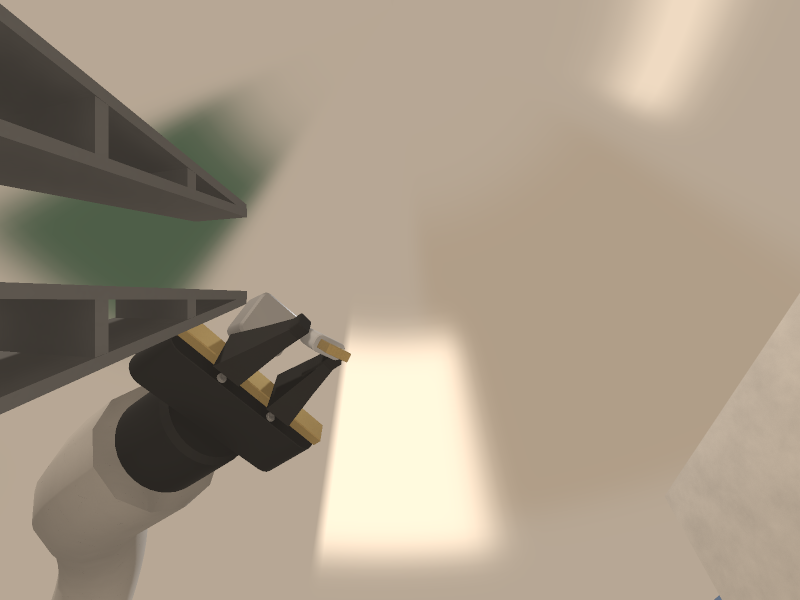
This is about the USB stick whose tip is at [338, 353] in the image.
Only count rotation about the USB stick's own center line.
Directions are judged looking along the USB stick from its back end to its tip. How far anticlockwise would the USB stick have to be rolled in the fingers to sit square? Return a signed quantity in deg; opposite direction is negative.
17.2
